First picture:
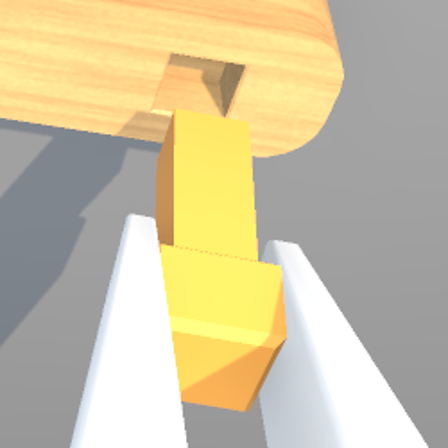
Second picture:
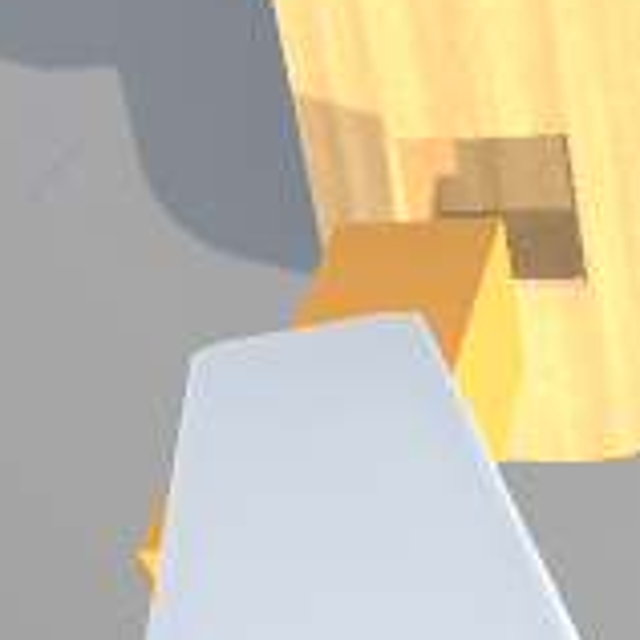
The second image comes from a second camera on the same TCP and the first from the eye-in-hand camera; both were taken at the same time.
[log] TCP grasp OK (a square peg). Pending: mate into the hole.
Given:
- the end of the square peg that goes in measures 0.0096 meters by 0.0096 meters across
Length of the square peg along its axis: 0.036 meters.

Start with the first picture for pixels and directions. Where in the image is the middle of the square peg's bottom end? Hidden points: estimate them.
[202, 139]
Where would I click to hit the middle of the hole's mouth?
[198, 89]
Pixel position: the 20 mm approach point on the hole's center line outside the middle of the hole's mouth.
[209, 201]
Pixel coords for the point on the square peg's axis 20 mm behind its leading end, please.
[204, 256]
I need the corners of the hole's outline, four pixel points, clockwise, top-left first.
[171, 55], [245, 67], [224, 122], [152, 110]
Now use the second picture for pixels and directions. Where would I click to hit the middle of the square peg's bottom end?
[432, 288]
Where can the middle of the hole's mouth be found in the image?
[487, 213]
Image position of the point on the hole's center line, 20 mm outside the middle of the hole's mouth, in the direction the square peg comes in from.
[428, 414]
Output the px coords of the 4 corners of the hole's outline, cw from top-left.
[393, 145], [560, 139], [581, 281], [418, 284]
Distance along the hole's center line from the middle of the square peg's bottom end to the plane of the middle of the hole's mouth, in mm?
7.1 mm
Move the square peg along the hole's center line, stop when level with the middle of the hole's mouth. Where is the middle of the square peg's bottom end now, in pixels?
[453, 222]
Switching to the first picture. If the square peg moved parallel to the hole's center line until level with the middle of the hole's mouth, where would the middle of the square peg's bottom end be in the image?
[198, 102]
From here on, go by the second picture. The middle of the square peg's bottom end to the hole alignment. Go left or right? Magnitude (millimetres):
1.8 mm right
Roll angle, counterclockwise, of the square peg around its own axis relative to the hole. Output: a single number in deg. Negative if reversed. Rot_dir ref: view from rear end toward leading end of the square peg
+1
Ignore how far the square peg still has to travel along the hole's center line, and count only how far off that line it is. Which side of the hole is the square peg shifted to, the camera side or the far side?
The far side, 1.3 mm.
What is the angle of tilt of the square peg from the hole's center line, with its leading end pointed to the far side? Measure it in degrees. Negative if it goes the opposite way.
+3
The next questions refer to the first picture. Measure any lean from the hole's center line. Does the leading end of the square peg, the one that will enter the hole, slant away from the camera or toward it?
away
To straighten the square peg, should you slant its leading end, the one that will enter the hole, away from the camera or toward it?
toward
